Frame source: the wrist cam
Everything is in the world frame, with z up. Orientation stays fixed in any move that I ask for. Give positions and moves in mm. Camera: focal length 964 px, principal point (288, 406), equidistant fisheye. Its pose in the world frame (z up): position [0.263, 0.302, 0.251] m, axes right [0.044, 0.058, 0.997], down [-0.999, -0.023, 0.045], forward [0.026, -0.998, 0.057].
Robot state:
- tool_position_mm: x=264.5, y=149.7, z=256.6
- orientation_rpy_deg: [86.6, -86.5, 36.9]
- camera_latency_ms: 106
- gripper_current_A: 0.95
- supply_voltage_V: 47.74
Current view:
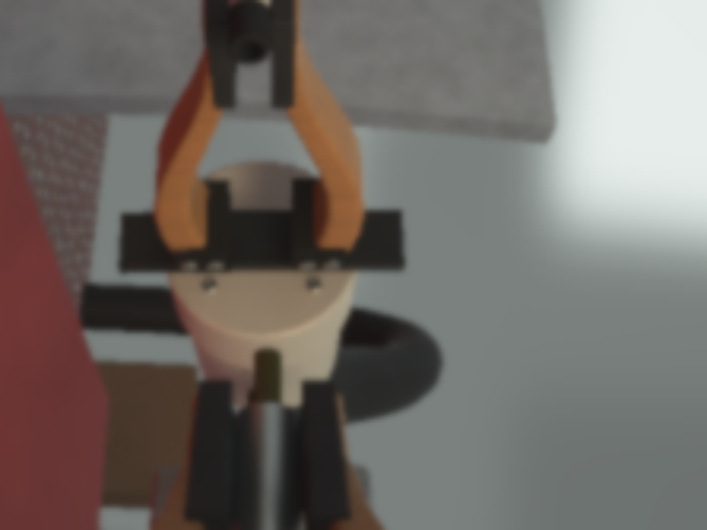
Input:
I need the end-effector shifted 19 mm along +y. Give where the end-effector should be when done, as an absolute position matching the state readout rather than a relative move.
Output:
x=264.5, y=168.7, z=256.6
